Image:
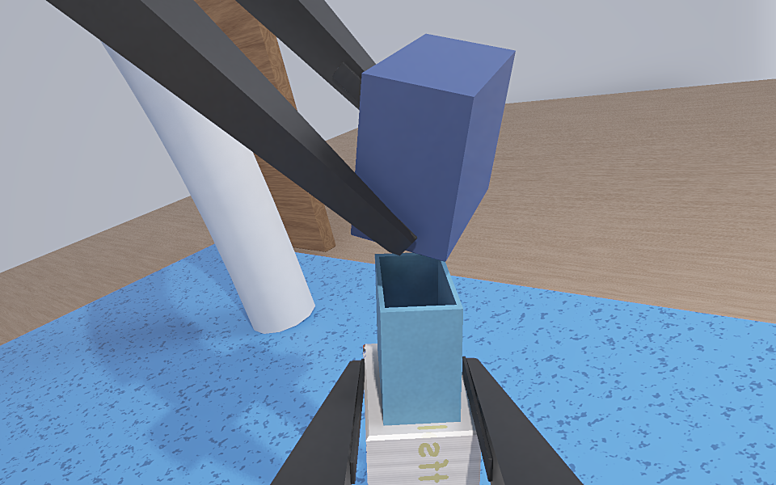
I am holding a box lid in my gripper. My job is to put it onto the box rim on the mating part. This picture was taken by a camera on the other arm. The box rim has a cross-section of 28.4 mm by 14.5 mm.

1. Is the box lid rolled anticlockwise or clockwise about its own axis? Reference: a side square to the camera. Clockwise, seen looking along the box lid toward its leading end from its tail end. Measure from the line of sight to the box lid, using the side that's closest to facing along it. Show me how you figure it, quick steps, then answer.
Across its leading end, its midline runs from (382, 199) to (469, 222)
Square to the camera, that would run from (380, 204) to (470, 217)
So it's rolled about 14° clockwise
Answer: clockwise

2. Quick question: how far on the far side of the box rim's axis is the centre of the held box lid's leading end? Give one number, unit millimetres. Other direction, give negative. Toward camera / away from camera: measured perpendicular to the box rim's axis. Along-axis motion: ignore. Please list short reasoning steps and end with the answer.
Leading end at (425, 210), box rim at (414, 278)
Gap along the axis ≈ 11.5 mm
Pushed straight on, it lands at (425, 264)
Its miss has a component of 13.9 px further from the camera
Scale that way ≈ 1.92 px/mm
Offset = 13.9 / 1.92 = 7.2 mm
Answer: 7.2

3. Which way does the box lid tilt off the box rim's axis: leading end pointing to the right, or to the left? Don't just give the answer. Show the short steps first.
Leading end at (425, 210)
20 mm back along its center line: (438, 115)
If it were straight, that would be at (425, 108)
The difference has a component of 13.2 px to the right
At about 5.42 px/mm, that's 13.2 / 5.42 = 2.4 mm
Its tail end leans asin(2.4 / 20) = 7° that way, so its leading end points to the left
Answer: left

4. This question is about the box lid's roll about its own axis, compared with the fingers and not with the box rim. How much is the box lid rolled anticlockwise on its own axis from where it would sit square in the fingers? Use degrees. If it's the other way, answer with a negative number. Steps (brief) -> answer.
Across its leading end, its midline runs from (382, 199) to (469, 222)
Square in the fingers, that would run from (383, 199) to (468, 222)
So it's rolled about 1° anticlockwise
Answer: 1

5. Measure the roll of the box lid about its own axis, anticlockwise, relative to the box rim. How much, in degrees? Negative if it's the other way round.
-24

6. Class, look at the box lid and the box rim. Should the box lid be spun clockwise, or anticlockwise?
anticlockwise

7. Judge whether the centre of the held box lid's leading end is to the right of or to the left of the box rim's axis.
right

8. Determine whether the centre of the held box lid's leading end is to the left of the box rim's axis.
no

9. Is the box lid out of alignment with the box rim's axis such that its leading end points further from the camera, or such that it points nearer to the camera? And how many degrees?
12 degrees further

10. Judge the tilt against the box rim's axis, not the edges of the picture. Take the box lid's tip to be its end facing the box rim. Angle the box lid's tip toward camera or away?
toward

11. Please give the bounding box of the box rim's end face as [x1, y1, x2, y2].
[374, 251, 463, 312]

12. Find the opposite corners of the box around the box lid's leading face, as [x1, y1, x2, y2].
[350, 170, 487, 263]

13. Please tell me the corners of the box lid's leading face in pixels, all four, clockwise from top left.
(409, 170), (487, 189), (445, 263), (350, 235)

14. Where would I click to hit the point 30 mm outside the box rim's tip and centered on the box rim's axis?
(413, 123)

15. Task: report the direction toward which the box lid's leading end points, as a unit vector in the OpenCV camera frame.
[-0.09, 0.84, 0.53]

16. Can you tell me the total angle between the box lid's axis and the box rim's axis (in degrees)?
14
